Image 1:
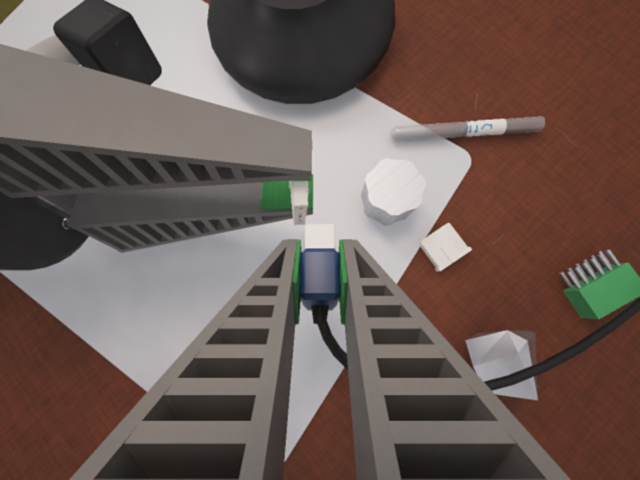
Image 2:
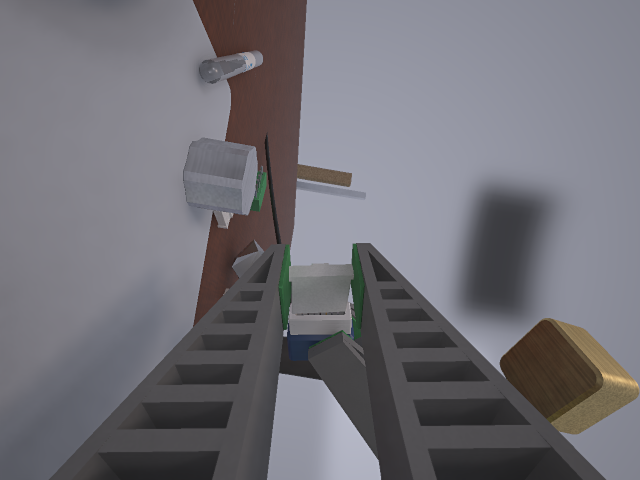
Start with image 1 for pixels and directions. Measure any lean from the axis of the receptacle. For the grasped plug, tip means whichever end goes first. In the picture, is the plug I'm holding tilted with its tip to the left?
No
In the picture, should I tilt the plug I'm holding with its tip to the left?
Yes
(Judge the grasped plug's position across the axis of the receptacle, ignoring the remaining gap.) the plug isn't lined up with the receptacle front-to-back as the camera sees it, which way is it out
back, away from the camera
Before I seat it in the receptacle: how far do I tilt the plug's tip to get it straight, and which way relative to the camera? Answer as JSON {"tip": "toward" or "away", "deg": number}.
{"tip": "toward", "deg": 3}
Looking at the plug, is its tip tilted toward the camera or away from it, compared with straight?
away
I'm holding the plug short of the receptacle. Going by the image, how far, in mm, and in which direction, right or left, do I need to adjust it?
7.7 mm, right
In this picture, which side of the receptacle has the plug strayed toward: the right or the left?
It has strayed toward the left.
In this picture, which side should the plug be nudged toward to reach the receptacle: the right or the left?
It should be nudged toward the right.
